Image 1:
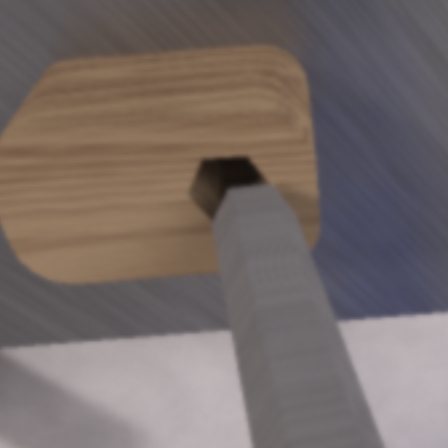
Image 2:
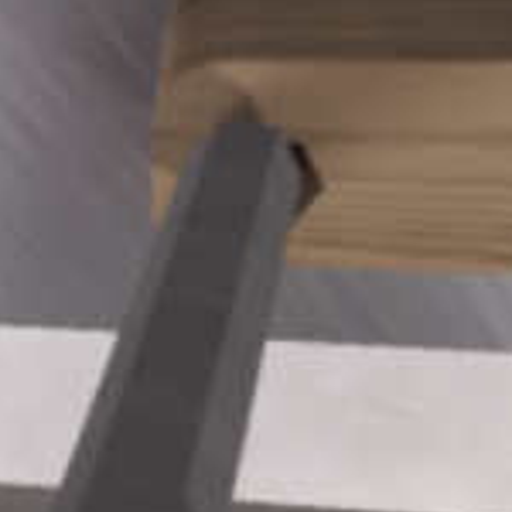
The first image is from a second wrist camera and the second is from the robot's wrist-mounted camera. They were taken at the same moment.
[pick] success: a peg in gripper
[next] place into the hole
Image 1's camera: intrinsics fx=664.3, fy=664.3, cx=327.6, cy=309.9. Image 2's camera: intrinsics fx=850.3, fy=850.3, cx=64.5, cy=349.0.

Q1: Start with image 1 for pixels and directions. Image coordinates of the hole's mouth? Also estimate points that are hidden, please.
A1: [230, 191]

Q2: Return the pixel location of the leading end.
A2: [253, 216]

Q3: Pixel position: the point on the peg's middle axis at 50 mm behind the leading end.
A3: [299, 379]

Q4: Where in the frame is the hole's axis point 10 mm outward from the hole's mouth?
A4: [227, 217]

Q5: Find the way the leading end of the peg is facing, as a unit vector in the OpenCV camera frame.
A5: [-0.23, -0.60, 0.77]

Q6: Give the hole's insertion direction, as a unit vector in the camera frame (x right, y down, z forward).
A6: [-0.06, -0.65, 0.76]

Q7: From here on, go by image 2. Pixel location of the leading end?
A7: [243, 164]

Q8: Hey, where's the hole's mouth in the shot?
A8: [266, 186]

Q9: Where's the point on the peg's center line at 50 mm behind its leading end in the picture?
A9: [171, 404]

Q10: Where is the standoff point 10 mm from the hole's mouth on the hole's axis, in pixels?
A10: [269, 222]

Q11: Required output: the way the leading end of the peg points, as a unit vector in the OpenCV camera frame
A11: [0.30, -0.69, 0.66]

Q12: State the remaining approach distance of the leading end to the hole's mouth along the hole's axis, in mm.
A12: 2.4 mm

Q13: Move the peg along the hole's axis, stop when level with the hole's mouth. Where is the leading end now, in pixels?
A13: [243, 156]

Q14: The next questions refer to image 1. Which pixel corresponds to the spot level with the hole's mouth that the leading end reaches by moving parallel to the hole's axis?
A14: [253, 210]

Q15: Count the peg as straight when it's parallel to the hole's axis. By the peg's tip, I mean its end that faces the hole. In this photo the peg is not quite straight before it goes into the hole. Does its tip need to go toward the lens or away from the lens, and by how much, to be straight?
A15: Toward the lens, 4°

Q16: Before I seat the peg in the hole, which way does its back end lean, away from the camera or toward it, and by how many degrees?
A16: Toward the camera, by 4 degrees.

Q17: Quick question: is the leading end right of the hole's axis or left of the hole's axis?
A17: right

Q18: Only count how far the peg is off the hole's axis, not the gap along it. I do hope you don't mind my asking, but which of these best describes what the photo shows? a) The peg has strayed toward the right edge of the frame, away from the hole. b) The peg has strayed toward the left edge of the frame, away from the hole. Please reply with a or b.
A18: a

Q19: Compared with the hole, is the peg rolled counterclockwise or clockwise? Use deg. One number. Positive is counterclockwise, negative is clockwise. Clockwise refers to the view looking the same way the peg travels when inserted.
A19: -2

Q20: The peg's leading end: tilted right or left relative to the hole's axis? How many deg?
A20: left, 9 degrees

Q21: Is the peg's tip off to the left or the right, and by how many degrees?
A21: The left, 9°

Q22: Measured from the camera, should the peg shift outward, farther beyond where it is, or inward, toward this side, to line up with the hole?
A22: Inward

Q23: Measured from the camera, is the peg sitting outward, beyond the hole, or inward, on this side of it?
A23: Outward

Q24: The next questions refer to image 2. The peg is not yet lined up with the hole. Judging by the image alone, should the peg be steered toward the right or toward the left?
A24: Toward the right

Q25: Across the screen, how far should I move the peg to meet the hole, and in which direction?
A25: 3.4 mm to the right
